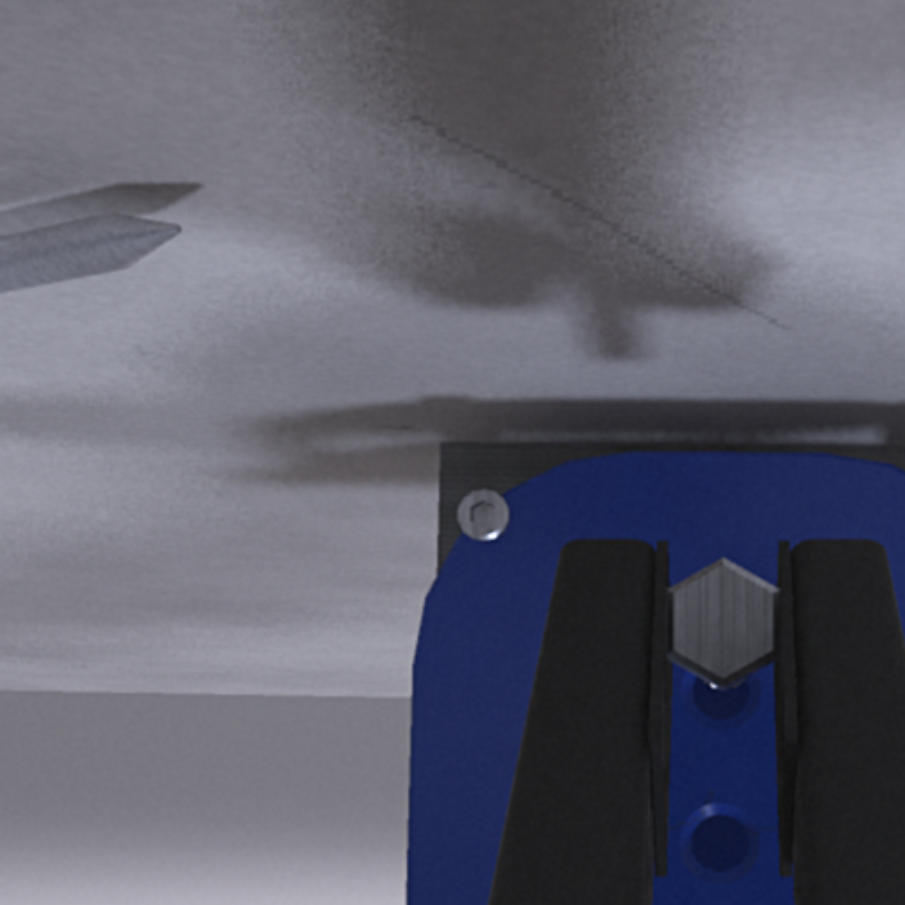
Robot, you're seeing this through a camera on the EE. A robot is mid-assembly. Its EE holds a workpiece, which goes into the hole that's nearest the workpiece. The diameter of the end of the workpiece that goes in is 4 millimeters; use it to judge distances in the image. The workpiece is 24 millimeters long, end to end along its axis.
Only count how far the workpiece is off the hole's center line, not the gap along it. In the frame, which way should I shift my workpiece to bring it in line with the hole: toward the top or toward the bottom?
bottom
